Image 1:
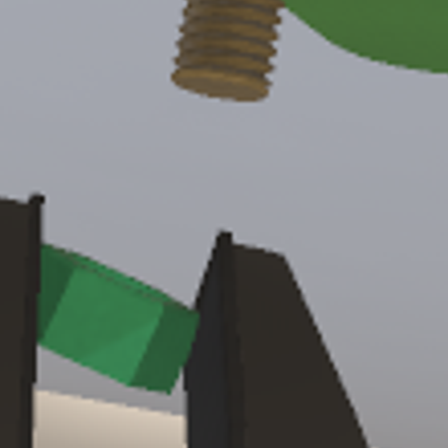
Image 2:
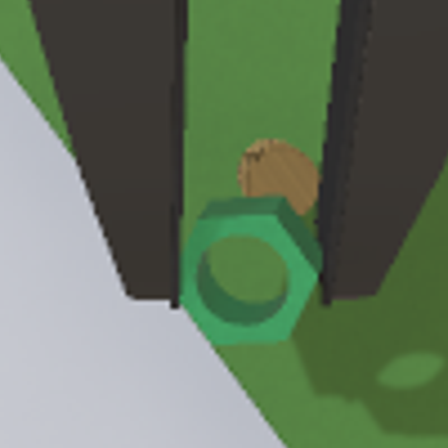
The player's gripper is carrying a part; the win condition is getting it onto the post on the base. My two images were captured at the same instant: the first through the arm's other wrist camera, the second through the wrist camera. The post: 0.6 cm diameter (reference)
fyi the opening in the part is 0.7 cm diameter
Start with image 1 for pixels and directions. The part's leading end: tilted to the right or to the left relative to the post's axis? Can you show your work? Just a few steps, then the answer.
Leading end at x=120, y=278
10 mm back along its center line: x=51, y=430
If it were straight, that would be at x=91, y=445
The difference has a component of 42.9 px to the left
At about 16.97 px/mm, that's 42.9 / 16.97 = 2.5 mm
Its back end leans asin(2.5 / 10) = 14° that way, so its leading end points to the right
So: Right
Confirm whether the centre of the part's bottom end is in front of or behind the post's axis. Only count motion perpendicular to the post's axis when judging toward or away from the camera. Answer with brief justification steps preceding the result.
Leading end at x=120, y=278, post at x=219, y=89
Gap along the axis ≈ 11.3 mm
Pushed straight on, it lands at x=153, y=91
Its miss has a component of 13.4 px away from the viewer
Scale that way ≈ 3.32 px/mm
Offset = 13.4 / 3.32 = 4.0 mm
So: Behind
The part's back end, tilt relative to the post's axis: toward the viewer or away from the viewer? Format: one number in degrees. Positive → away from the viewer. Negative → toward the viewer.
10
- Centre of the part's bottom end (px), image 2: x=254, y=258
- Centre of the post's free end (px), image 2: x=283, y=184
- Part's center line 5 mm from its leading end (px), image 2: x=242, y=280
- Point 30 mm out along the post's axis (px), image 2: x=320, y=217
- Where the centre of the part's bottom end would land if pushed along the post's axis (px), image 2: x=245, y=243
